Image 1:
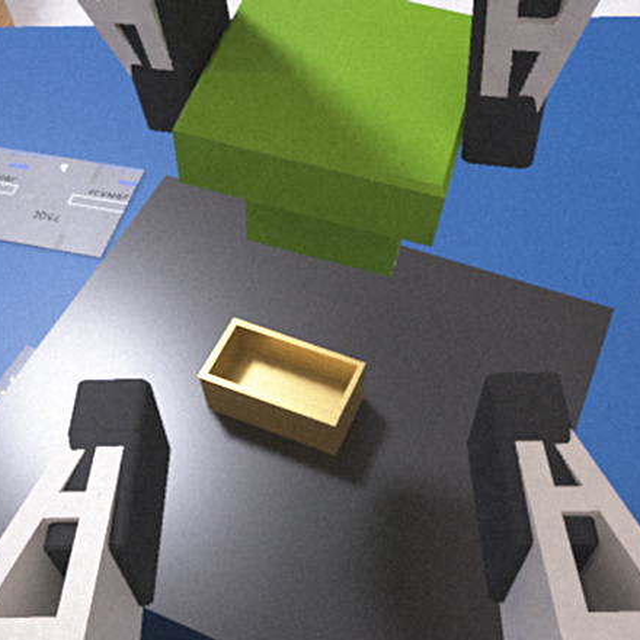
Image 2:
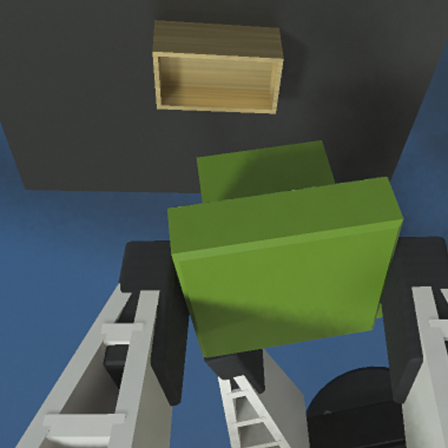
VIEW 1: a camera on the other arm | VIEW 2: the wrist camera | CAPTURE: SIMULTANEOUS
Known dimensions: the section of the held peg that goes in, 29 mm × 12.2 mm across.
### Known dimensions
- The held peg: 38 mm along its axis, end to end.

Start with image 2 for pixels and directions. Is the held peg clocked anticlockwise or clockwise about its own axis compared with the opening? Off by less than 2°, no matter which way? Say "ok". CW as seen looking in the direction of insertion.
Anticlockwise
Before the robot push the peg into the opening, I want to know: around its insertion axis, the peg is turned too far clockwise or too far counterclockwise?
Too far counterclockwise
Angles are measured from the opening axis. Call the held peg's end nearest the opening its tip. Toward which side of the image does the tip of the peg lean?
Left
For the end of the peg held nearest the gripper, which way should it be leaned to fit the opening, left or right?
left
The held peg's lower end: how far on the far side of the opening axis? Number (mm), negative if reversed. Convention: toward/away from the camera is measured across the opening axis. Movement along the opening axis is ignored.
-7
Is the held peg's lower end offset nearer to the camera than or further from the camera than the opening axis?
Nearer
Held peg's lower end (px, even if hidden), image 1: (326, 238)
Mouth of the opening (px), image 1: (282, 369)
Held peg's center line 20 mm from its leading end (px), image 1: (334, 159)
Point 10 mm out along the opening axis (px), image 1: (279, 345)
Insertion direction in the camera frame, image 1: [0.04, 0.49, 0.87]
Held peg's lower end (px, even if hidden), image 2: (260, 165)
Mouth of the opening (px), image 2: (218, 84)
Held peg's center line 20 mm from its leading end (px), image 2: (274, 231)
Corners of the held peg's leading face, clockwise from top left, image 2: (199, 157), (317, 140), (316, 173), (205, 189)
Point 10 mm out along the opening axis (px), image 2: (218, 107)
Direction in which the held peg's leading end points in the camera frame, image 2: [-0.17, -0.83, 0.53]
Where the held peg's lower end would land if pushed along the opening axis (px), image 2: (251, 61)
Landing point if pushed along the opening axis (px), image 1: (329, 356)
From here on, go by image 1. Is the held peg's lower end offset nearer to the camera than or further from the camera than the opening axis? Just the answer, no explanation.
Further
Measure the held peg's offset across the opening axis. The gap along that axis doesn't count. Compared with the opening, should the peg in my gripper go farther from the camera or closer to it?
It should go closer to the camera.
